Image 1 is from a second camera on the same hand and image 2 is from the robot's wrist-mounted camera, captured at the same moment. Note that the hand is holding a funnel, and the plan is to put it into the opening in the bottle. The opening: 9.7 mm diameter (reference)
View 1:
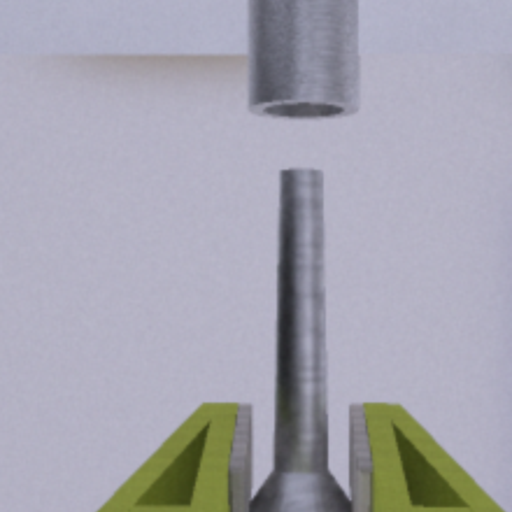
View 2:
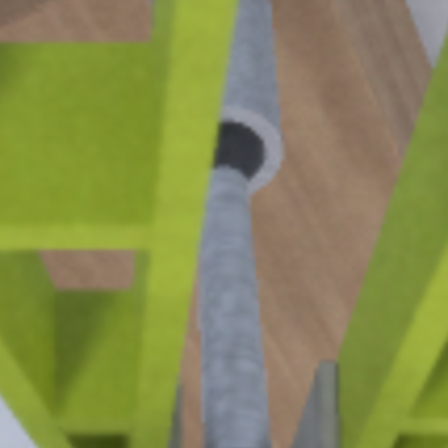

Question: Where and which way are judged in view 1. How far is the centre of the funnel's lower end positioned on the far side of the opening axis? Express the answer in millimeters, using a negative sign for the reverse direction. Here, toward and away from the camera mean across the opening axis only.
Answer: -4
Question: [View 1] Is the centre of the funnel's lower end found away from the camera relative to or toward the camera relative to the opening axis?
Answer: Toward
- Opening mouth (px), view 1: (303, 110)
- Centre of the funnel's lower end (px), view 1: (301, 171)
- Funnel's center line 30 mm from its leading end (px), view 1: (300, 431)
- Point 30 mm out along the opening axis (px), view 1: (303, 361)
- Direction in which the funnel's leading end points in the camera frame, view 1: [0.00, -1.00, 0.04]
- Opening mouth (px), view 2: (218, 156)
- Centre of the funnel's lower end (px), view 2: (222, 186)
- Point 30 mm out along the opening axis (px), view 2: (231, 387)
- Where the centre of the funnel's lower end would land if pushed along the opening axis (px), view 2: (218, 129)
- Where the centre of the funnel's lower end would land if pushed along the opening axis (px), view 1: (301, 104)
